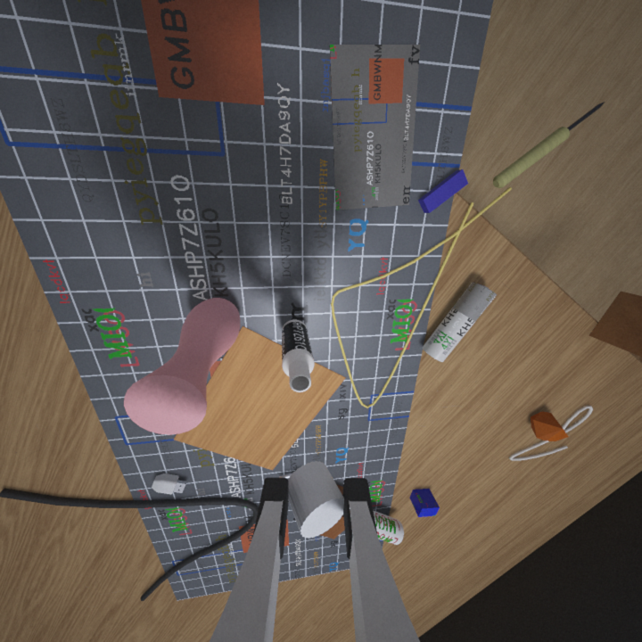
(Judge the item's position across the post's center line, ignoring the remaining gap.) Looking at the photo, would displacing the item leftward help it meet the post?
No
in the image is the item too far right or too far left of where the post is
too far left
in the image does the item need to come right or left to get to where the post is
right
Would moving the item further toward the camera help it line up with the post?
Yes
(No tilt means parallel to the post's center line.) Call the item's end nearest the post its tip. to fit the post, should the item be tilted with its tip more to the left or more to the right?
right
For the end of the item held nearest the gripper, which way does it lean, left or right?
right
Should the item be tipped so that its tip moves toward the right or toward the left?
Its tip should move toward the right.
